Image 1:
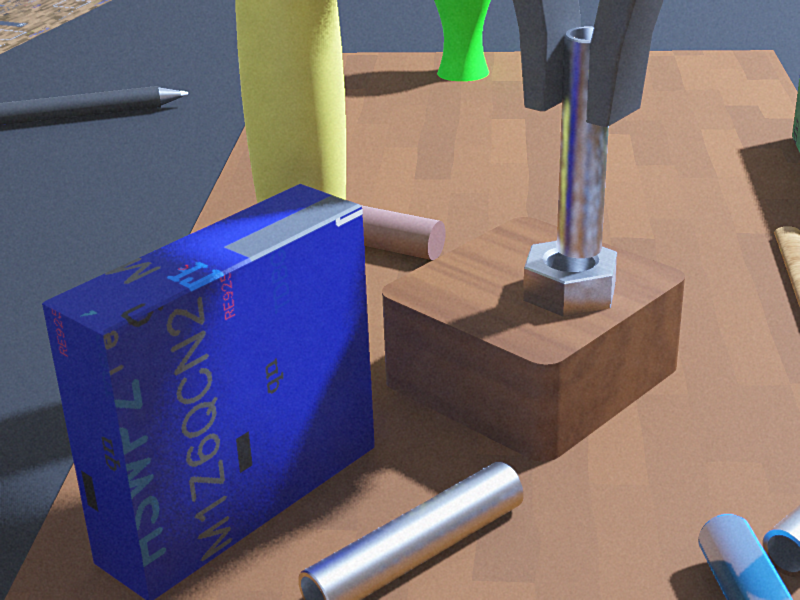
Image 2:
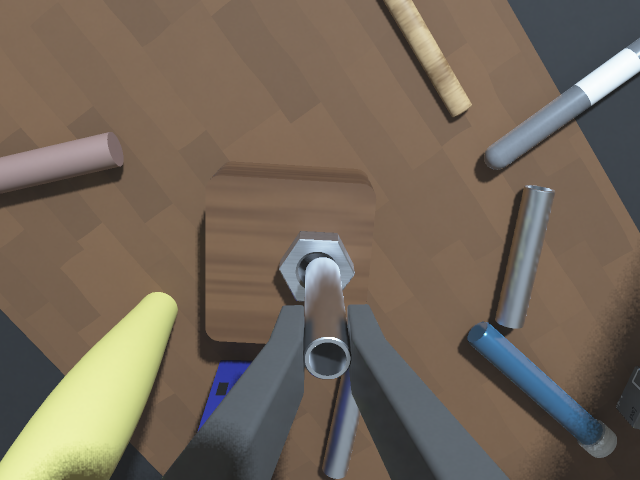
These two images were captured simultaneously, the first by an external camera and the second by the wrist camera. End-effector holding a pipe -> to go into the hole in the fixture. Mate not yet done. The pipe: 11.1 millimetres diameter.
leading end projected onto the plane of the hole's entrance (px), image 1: [578, 259]
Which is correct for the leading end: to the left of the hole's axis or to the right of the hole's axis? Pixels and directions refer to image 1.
right
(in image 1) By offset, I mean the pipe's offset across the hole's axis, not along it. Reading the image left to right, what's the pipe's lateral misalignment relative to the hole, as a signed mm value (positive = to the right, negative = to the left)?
+1.9 mm
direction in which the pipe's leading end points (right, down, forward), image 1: [0.03, 0.86, 0.50]
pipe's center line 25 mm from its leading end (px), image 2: [324, 306]
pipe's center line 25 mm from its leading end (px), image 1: [583, 154]
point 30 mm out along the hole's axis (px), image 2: [317, 310]
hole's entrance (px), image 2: [317, 272]
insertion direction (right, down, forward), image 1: [0.03, 0.87, 0.49]
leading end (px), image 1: [579, 247]
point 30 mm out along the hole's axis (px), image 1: [575, 146]
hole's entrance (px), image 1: [570, 258]
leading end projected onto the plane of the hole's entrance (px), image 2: [322, 270]
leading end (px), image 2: [322, 273]
